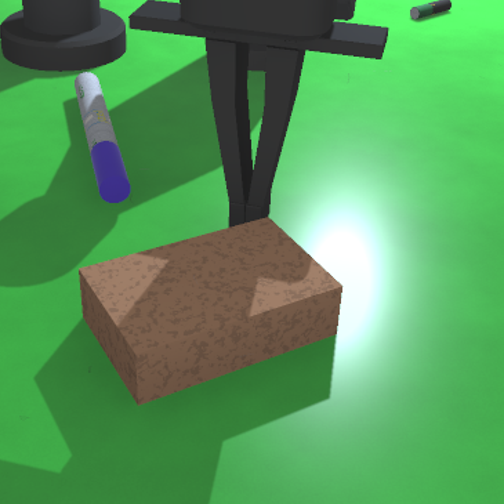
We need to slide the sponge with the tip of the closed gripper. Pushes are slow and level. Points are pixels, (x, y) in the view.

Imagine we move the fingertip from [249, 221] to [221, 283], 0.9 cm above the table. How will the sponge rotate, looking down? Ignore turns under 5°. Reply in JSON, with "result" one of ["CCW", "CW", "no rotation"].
{"result": "CW"}
